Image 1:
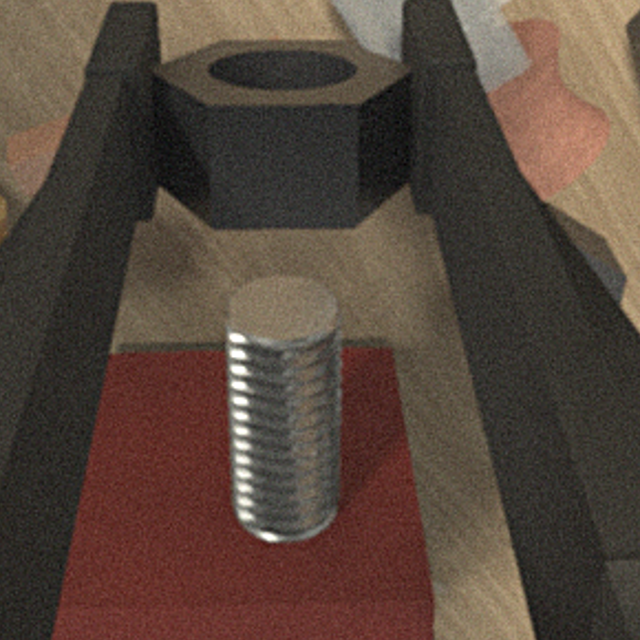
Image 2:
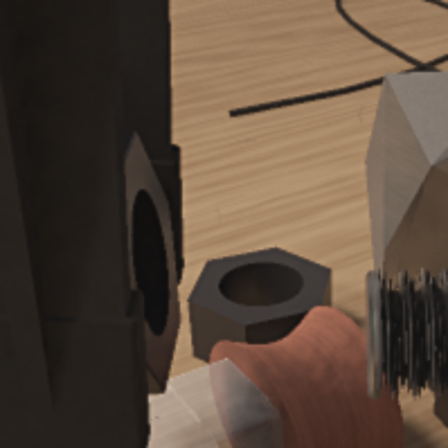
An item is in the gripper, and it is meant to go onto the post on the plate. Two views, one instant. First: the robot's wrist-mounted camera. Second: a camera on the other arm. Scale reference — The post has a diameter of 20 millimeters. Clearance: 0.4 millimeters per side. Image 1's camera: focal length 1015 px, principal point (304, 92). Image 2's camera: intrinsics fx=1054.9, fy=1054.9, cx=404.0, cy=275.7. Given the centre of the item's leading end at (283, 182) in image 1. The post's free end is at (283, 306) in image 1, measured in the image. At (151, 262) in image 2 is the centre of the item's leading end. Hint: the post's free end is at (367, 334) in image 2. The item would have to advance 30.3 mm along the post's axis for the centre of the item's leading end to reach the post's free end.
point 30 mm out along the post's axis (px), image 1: (280, 144)
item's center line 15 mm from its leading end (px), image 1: (282, 82)
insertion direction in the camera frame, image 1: [0.00, 0.92, 0.40]
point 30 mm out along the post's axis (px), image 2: (162, 339)
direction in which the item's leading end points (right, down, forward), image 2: [0.99, -0.11, 0.01]
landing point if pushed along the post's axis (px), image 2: (367, 259)
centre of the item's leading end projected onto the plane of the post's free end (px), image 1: (285, 355)

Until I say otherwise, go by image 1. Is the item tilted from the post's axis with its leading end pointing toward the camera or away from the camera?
toward

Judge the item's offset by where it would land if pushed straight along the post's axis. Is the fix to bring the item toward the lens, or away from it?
Away from the lens, 12.8 mm.

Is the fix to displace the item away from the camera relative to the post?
Yes

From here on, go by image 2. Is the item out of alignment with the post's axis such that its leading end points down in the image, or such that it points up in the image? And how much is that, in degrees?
up, 5 deg

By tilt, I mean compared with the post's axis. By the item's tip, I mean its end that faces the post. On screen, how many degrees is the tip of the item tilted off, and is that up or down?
5°, up

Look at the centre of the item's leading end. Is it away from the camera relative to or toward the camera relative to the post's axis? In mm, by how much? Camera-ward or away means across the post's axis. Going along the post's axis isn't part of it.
toward, 6.7 mm

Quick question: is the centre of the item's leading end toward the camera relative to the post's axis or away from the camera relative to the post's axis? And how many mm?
toward, 6.7 mm
